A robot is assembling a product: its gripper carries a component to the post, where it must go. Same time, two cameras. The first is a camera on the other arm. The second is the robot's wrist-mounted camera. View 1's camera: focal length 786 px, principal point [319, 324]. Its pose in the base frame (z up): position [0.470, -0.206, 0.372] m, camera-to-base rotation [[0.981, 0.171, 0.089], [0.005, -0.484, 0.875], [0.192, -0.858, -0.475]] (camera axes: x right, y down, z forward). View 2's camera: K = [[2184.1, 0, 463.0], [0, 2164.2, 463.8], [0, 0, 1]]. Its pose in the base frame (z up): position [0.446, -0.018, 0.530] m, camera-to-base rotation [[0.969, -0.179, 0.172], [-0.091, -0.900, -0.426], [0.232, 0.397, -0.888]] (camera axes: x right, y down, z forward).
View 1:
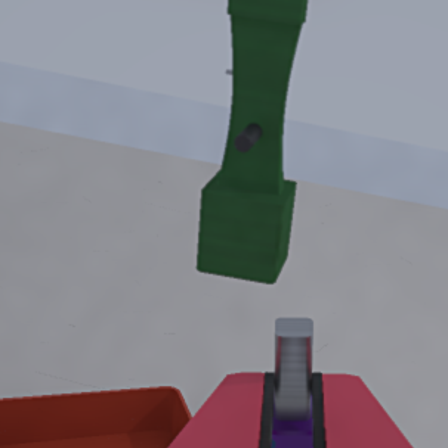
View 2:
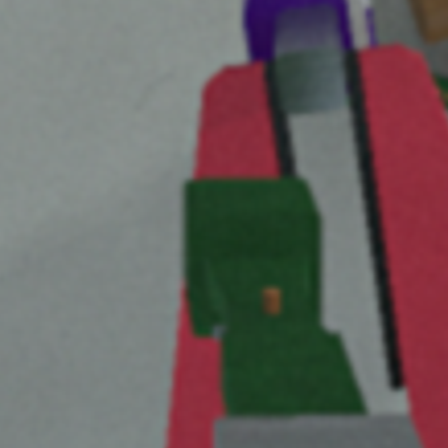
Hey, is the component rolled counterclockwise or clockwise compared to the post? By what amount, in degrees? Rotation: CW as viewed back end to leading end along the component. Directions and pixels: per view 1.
9° clockwise

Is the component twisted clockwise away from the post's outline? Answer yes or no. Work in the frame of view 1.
Yes

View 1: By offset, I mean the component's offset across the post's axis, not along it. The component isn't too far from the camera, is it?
No, it isn't.

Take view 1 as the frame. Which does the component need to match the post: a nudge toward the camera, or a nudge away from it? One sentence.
It needs a nudge away from the camera.

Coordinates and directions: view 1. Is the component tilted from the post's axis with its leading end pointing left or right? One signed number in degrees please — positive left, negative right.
6

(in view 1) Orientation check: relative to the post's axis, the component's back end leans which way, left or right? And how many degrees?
6° right
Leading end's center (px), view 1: [243, 263]
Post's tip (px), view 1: [294, 326]
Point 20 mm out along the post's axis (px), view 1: [295, 226]
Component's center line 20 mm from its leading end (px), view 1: [255, 142]
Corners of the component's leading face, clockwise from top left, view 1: [215, 243], [288, 256], [274, 286], [194, 272]
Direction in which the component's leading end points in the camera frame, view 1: [-0.13, 0.88, 0.46]
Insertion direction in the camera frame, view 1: [-0.03, 0.87, 0.49]
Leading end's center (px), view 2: [246, 237]
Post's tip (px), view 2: [311, 81]
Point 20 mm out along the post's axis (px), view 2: [312, 135]
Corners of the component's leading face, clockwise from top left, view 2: [182, 177], [308, 176], [307, 295], [184, 297]
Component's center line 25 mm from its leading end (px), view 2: [267, 314]
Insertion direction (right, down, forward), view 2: [-0.07, -0.43, 0.90]
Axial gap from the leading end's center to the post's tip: 18 mm
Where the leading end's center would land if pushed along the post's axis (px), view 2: [249, 183]
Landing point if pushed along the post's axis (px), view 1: [245, 356]
